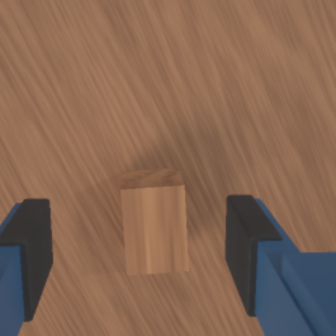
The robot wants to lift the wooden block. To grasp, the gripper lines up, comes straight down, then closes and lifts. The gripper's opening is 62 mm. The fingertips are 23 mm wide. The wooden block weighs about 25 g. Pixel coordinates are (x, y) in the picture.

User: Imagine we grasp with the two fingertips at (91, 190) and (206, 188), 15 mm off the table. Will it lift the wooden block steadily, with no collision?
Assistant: Yes.
